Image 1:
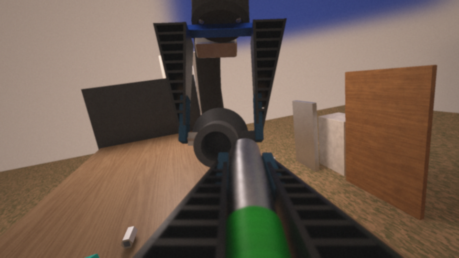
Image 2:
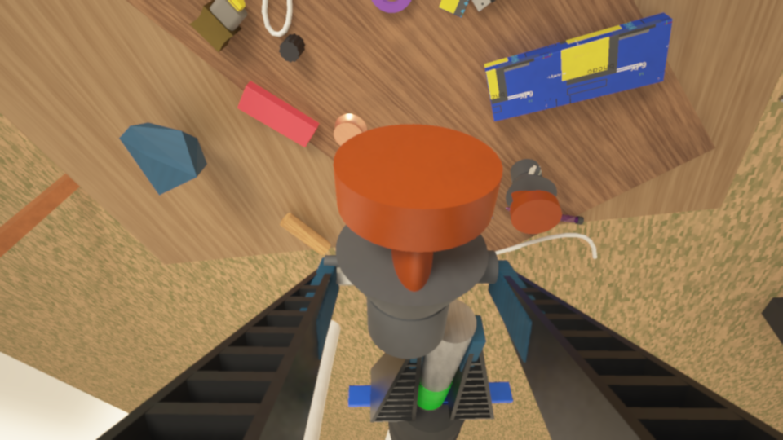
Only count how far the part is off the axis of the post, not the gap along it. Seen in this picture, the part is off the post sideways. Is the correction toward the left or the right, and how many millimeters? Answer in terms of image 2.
Toward the right, 19 mm

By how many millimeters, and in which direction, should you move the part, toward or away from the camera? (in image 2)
9 mm away from the camera

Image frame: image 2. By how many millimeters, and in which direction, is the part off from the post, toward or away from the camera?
9 mm toward the camera

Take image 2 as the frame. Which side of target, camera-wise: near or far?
Near.

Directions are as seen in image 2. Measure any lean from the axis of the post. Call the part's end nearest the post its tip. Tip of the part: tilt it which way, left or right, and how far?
3° to the left

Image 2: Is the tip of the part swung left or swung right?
It's swung right.

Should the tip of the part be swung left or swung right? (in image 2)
It should be swung left.

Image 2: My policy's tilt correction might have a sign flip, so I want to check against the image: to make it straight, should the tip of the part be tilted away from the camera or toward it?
The tip should be tilted away from the camera.

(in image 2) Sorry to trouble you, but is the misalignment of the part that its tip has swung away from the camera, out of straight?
No

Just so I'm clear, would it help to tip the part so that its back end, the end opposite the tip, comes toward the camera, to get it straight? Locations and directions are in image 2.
Yes
